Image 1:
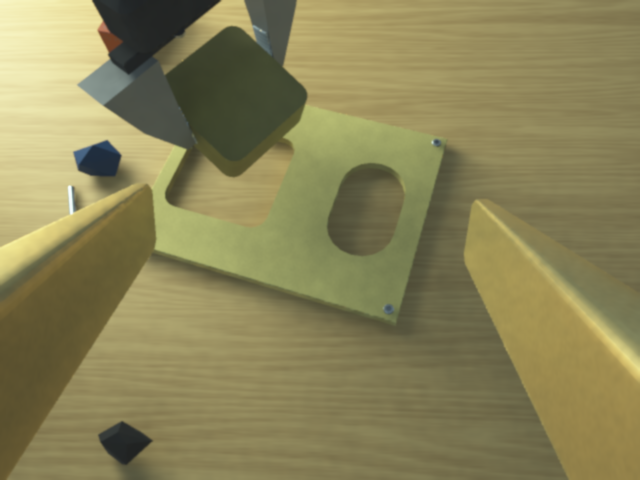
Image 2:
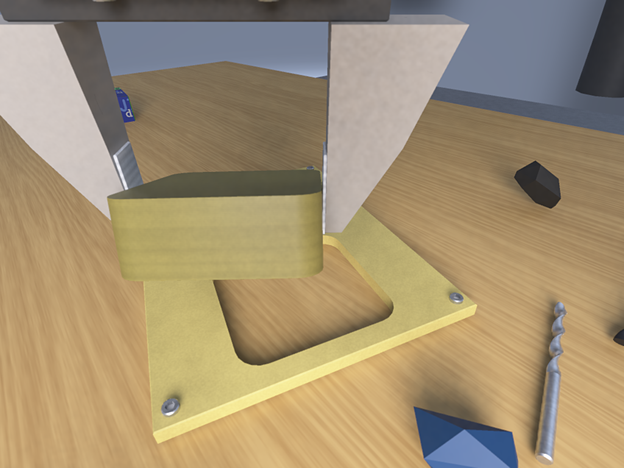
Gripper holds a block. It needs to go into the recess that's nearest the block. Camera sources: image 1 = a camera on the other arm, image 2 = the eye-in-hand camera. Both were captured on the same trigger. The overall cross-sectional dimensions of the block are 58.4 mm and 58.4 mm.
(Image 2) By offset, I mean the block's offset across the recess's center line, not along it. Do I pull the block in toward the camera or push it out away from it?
Push it out away from the camera, 6.5 mm.
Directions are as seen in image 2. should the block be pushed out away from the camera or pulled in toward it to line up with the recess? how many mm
pushed out away from the camera, 6.5 mm
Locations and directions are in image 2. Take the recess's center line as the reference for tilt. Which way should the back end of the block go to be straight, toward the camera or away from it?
Toward the camera, by 17°.
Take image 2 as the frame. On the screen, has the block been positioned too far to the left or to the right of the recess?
It has been positioned too far to the left.
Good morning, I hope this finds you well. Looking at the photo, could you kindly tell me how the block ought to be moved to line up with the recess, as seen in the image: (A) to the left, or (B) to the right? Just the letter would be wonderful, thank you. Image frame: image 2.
B
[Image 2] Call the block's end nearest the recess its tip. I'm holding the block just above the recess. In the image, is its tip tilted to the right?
No
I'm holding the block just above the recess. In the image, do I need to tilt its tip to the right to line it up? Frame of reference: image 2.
Yes
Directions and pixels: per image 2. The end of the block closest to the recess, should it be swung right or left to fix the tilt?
It should be swung right.
